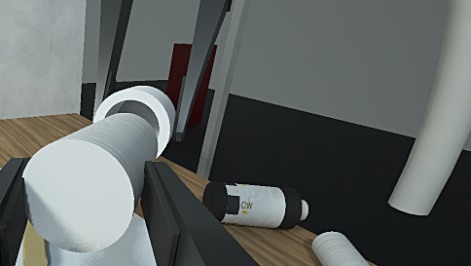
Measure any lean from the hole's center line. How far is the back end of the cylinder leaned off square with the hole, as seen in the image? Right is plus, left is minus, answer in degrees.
4°

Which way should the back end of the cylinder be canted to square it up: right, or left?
It should be canted left.

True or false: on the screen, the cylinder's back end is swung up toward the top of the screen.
True

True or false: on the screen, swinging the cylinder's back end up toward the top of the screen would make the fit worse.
True

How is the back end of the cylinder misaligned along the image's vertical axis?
Tilted up

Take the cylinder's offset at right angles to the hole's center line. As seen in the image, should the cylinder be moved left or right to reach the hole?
Left

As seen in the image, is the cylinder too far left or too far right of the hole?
Too far right

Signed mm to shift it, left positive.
6.6 mm
